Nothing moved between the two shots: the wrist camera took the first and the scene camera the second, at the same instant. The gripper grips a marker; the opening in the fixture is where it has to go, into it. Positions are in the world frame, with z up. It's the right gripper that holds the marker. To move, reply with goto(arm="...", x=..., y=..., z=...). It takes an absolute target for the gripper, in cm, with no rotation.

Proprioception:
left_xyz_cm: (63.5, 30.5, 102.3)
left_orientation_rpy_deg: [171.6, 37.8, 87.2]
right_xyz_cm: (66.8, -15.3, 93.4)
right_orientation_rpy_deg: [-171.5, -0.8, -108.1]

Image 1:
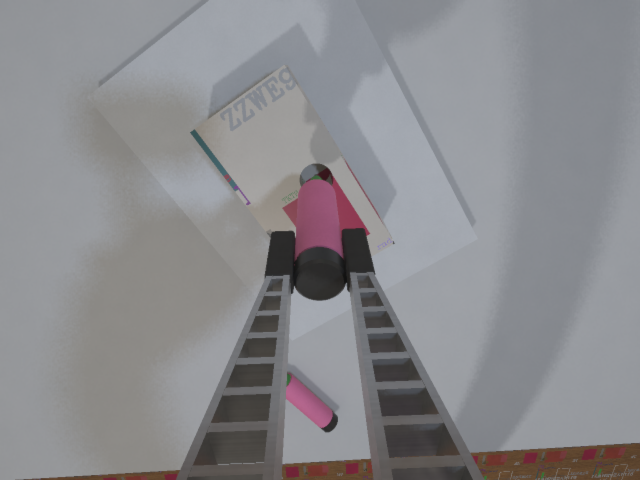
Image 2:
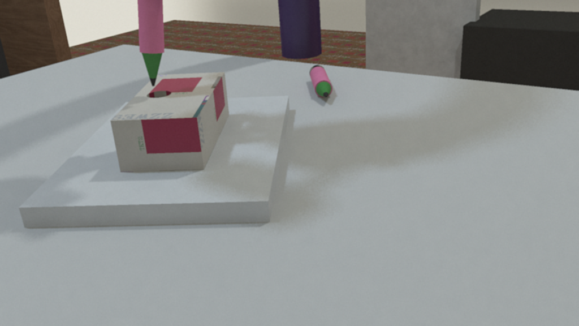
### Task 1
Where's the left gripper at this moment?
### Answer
(63.5, 30.5, 102.3)

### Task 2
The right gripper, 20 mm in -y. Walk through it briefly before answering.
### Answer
Now at (66.8, -15.3, 93.4)
Move by (0.0, -2.0, 0.0)
x: 66.8 + 0.0 = 66.8
y: -15.3 - 2.0 = -17.3
z: 93.4 + 0.0 = 93.4
Answer: goto(arm="right", x=66.8, y=-17.3, z=93.4)
